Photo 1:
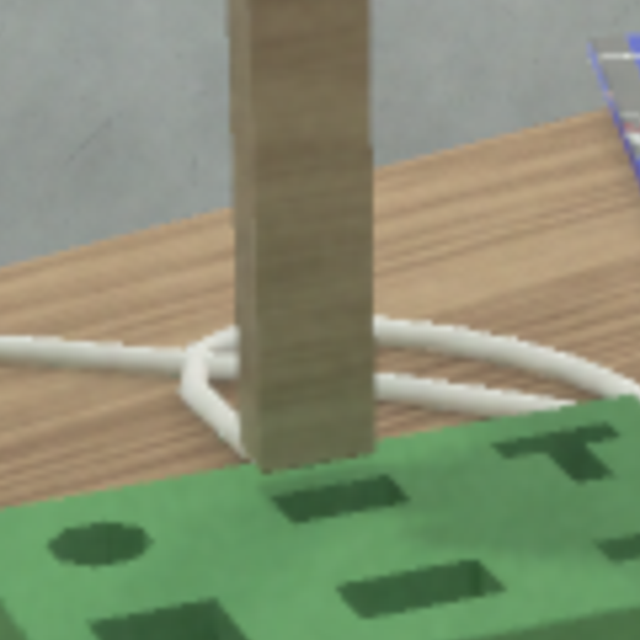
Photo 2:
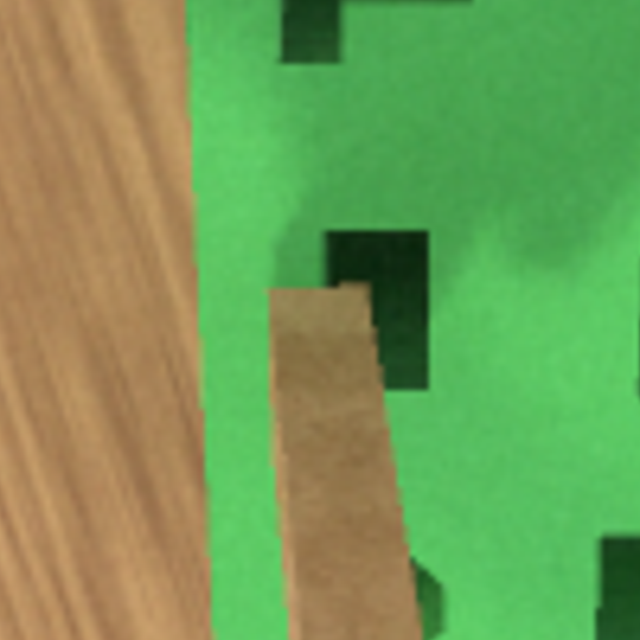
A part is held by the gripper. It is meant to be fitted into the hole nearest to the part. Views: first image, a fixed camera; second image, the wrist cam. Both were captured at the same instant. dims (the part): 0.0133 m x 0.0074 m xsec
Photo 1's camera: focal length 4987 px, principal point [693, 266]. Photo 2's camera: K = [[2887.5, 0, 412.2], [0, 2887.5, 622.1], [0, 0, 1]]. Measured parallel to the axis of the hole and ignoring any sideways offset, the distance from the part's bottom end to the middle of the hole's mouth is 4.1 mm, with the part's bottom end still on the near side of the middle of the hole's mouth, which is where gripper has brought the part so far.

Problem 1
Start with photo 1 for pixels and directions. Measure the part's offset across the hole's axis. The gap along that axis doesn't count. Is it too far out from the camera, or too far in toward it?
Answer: Too far out from the camera, 3.7 mm.

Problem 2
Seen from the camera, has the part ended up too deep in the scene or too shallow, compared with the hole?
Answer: Too deep

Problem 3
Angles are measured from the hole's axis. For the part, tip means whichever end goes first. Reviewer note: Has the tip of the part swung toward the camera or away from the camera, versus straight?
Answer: The tip has swung 4° away from the camera.

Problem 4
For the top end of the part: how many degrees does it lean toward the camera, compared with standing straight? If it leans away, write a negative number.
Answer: +4°

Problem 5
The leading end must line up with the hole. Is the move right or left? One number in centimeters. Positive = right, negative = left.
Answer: +0.34

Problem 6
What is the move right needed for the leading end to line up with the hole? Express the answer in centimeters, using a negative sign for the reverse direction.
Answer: +0.34

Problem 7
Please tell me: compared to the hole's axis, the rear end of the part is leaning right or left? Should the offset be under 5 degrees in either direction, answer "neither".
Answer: neither
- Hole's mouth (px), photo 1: [340, 499]
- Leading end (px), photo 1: [307, 452]
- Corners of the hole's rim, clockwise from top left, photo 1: [268, 496], [387, 474], [413, 501], [292, 524]
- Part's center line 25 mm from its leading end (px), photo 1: [303, 246]
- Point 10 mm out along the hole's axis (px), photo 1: [336, 415]
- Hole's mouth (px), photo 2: [377, 312]
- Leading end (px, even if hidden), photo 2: [317, 361]
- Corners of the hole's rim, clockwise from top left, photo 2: [323, 230], [430, 230], [429, 391], [326, 391]
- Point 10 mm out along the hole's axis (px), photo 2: [377, 375]
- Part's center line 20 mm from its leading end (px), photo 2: [334, 497]
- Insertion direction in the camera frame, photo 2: [-0.01, -0.55, 0.83]
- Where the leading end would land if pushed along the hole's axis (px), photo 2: [318, 336]
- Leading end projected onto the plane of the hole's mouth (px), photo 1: [309, 486]

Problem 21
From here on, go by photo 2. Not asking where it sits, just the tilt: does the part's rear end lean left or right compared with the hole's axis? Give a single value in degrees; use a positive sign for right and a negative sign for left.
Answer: +4

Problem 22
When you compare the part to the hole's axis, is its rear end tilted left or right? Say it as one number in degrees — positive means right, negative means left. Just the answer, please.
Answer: +4
